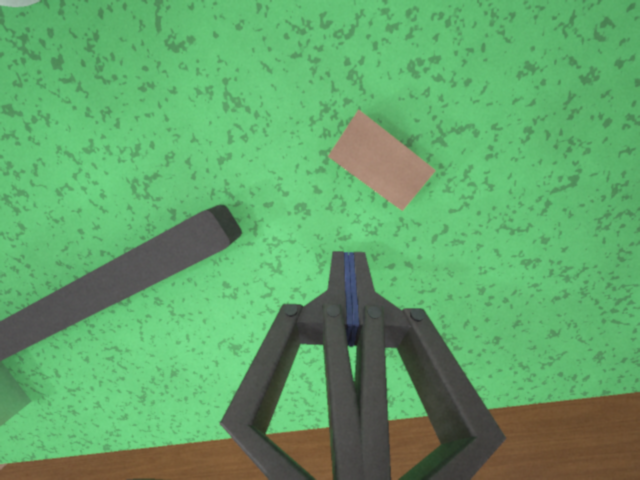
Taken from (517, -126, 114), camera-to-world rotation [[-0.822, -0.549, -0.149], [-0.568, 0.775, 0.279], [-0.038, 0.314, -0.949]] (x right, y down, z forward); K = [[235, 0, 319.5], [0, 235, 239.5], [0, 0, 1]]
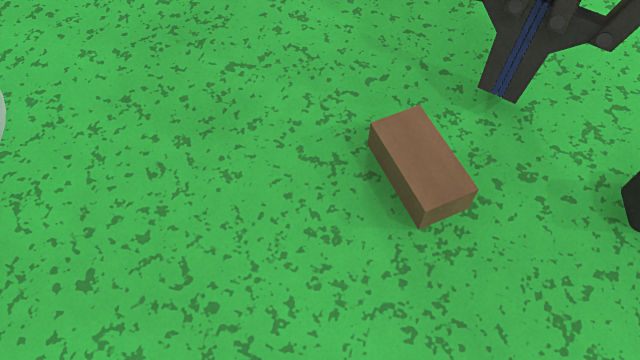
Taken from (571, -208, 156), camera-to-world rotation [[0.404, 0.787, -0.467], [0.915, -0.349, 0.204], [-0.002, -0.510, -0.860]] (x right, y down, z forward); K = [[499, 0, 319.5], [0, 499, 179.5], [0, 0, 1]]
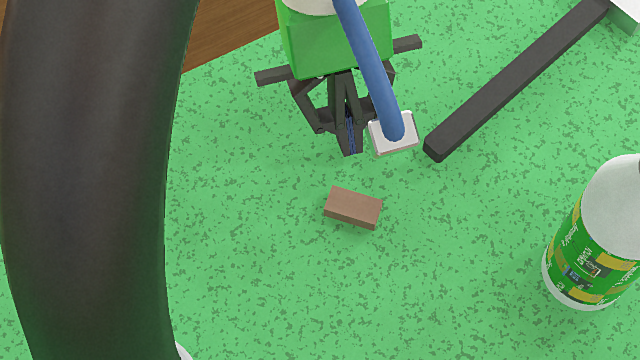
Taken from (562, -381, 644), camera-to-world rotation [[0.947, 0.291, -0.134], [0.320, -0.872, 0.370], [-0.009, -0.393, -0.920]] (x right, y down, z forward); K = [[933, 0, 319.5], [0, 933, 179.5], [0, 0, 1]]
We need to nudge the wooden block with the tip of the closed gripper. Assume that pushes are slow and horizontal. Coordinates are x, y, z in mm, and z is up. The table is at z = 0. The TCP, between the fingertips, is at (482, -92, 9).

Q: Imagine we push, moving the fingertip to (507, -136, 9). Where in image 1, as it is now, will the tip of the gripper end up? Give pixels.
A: (360, 155)

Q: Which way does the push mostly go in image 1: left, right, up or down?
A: up

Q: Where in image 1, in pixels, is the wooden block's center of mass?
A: (378, 163)

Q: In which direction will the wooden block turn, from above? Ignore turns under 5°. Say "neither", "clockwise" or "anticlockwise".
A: clockwise

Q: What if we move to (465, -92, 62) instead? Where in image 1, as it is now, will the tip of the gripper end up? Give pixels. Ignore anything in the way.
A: (408, 375)
